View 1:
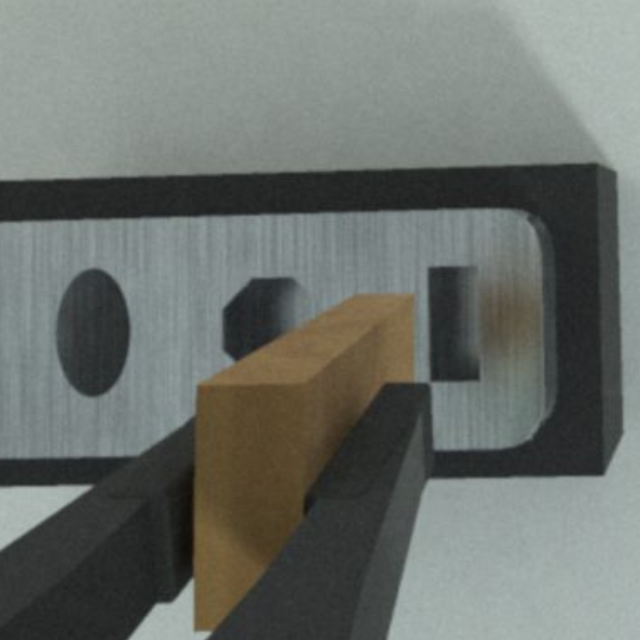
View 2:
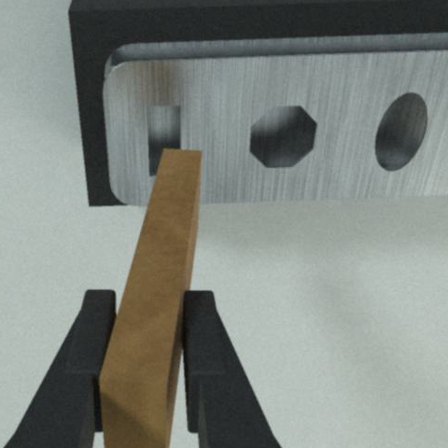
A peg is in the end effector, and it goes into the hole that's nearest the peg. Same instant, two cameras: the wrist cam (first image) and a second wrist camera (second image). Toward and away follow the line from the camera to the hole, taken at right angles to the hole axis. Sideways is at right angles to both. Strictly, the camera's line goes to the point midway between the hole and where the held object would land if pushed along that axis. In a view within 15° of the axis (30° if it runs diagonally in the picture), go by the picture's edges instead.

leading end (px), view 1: (384, 361)
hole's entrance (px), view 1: (453, 323)
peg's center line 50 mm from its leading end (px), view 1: (335, 414)
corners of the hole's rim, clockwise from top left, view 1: (427, 266), (478, 265), (480, 381), (429, 382)
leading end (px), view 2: (181, 190)
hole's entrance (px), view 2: (164, 142)
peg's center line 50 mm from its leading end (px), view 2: (163, 282)
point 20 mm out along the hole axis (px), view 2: (167, 166)
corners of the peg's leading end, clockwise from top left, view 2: (163, 148), (202, 150), (198, 228), (162, 226)
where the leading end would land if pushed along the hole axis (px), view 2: (173, 133)
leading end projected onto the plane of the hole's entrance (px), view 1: (439, 337)
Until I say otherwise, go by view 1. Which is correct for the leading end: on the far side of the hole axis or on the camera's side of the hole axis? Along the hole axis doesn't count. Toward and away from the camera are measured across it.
far side
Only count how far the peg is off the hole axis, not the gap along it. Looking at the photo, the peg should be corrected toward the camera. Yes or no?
Yes
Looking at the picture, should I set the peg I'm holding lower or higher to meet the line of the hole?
higher
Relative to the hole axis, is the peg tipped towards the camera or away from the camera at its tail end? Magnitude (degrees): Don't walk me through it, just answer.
towards, 8°
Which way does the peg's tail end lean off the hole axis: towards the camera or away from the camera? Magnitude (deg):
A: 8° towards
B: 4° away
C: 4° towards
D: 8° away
A
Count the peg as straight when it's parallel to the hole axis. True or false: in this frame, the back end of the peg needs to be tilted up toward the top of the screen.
True
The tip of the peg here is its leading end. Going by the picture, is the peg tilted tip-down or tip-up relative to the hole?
tip-up
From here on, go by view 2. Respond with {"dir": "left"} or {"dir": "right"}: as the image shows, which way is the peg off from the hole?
{"dir": "right"}
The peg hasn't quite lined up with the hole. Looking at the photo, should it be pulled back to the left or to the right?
It should be pulled back to the left.
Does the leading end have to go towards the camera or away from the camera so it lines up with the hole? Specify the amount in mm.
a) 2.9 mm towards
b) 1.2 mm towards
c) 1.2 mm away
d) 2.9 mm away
d
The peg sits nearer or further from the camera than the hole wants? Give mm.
Nearer, 2.9 mm.
